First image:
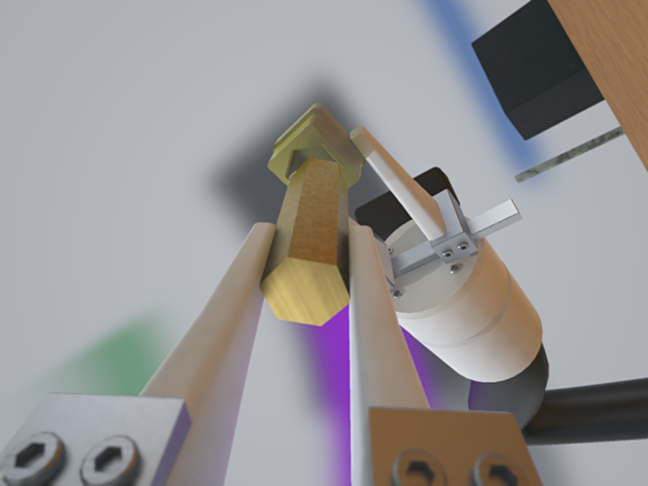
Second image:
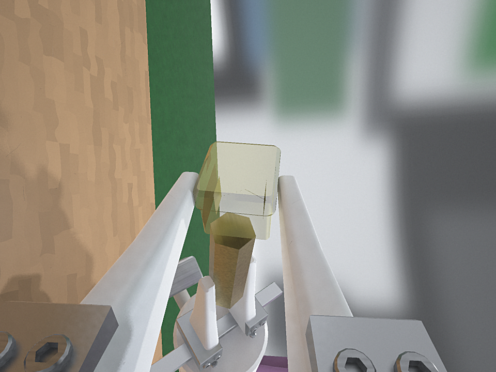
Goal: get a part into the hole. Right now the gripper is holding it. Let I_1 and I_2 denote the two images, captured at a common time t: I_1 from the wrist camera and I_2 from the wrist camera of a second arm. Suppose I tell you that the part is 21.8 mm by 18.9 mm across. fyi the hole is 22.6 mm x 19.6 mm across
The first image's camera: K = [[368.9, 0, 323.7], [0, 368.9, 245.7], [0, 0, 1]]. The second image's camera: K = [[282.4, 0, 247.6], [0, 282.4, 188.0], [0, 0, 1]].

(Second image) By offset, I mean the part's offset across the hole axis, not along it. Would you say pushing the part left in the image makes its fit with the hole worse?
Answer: Yes
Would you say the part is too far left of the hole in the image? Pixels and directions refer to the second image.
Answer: Yes
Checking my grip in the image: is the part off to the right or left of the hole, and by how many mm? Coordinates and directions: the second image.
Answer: Left, 4.3 mm
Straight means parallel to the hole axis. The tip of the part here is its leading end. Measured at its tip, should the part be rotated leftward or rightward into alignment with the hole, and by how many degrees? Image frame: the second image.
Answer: Leftward, 7°
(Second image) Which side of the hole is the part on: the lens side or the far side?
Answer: the lens side
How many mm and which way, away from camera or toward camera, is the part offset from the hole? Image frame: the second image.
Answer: 0.9 mm toward the camera.
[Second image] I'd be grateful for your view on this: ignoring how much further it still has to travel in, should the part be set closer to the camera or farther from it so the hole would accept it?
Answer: farther
